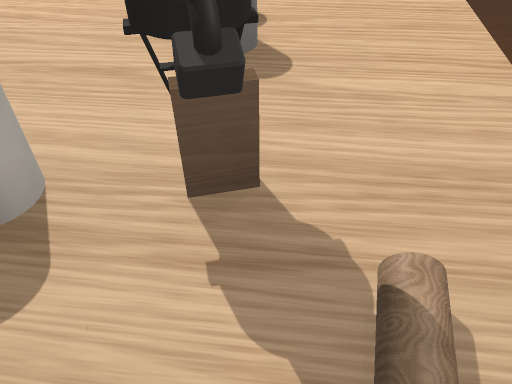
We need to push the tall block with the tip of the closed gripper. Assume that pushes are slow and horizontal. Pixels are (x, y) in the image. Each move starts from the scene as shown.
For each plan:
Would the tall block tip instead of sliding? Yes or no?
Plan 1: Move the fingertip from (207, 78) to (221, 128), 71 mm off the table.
Yes
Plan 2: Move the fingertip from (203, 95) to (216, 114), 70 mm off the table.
Yes
